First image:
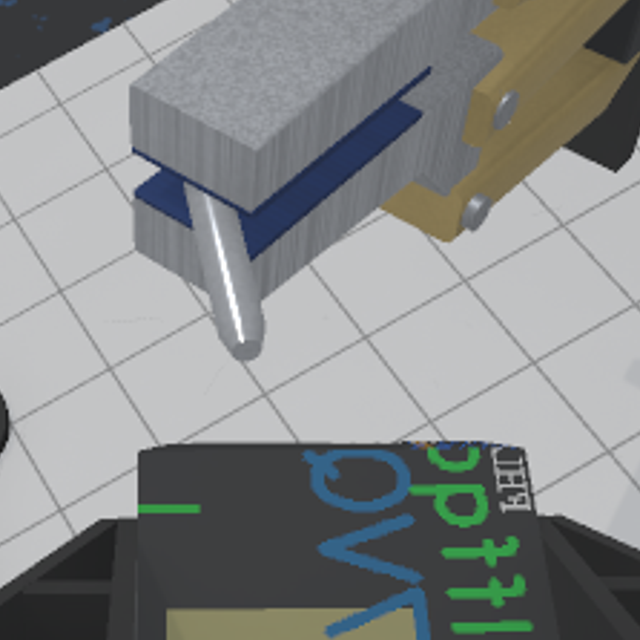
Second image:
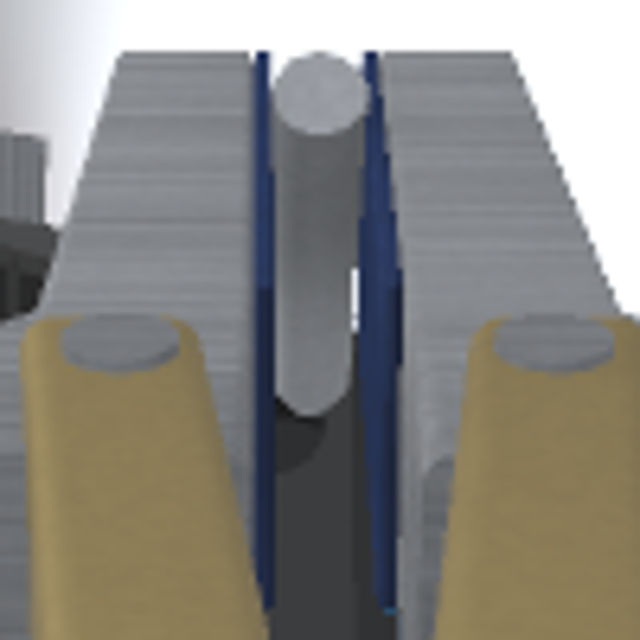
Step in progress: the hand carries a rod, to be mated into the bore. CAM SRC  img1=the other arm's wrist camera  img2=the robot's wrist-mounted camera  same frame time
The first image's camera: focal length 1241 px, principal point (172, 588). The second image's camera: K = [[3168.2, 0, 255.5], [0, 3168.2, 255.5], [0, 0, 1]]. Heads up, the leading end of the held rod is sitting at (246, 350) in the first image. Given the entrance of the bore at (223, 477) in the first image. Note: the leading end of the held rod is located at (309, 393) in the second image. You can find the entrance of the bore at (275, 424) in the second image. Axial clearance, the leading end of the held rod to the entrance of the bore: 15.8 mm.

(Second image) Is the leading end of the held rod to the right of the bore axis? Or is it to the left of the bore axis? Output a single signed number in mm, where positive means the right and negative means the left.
2.4
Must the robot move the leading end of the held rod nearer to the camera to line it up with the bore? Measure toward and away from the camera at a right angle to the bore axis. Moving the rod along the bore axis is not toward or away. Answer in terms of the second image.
no
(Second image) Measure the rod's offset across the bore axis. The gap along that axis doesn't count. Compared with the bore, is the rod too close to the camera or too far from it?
Too close
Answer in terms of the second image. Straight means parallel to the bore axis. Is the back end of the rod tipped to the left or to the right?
right
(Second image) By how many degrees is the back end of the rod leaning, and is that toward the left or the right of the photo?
6°, toward the right.
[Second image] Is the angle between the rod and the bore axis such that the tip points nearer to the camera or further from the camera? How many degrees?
nearer, 7°
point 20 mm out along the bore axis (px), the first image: (216, 292)
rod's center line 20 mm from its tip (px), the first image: (211, 205)
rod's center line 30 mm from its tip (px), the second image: (318, 139)
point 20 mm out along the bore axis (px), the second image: (251, 326)
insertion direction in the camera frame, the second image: [0.07, 0.32, 0.94]
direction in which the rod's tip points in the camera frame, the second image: [0.00, 0.45, 0.89]
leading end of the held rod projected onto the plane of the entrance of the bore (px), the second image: (323, 465)
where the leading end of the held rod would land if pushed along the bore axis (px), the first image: (254, 497)
